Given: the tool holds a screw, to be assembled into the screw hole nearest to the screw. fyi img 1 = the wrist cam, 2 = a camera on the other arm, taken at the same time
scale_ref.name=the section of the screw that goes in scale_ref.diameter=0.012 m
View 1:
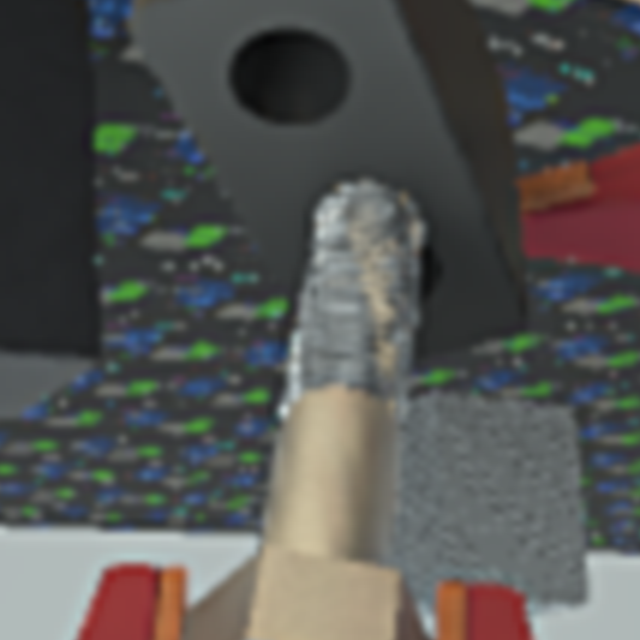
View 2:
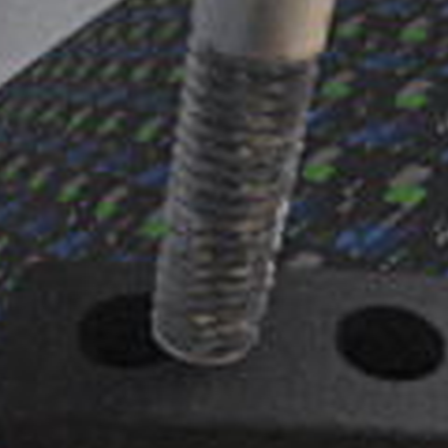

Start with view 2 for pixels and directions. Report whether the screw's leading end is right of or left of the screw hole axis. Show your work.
Tip at [203, 331], screw hole at [132, 329]
Gap along the axis ≈ 0.9 mm
Pushed straight in, it lands at [203, 337]
Its miss has a component of 70.7 px right
Scale that way ≈ 8.89 px/mm
Offset = 70.7 / 8.89 = 8.0 mm
Final answer: Right
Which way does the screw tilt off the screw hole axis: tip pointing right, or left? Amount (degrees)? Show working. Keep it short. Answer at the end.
Tip at [203, 331]
30 mm back along its center line: [246, 93]
If it were straight, that would be at [201, 91]
The difference has a component of 45.1 px right
At about 11.07 px/mm, that's 45.1 / 11.07 = 4.1 mm
Its back end leans asin(4.1 / 30) = 8° that way, so its tip points left
Final answer: Left, 8 deg
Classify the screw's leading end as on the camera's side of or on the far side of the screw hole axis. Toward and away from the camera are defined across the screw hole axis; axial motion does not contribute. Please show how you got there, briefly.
View 2: tip at [203, 331], screw hole at [132, 329]
View 1: tip at [369, 223], screw hole at [385, 270]
Let g be the gap along the axis, d the offset away from view 2's camera, and s the offset to the right in view 2
s ≈ 8.0 mm
In view 2 it looks -0.9 mm out along the axis: 0.75 g + 0.66 d - 0.03 s = -0.9
In view 1 it looks -1.9 mm across the axis (right is positive): -0.89 d - 0.45 s = -1.9
Solving: g = 0.8 mm, d = -1.9 mm
Final answer: Camera's side
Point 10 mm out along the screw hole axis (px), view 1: [385, 330]
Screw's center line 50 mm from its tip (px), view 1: [327, 536]
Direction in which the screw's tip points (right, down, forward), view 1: [0.16, -0.77, 0.61]
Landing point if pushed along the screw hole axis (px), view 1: [369, 218]
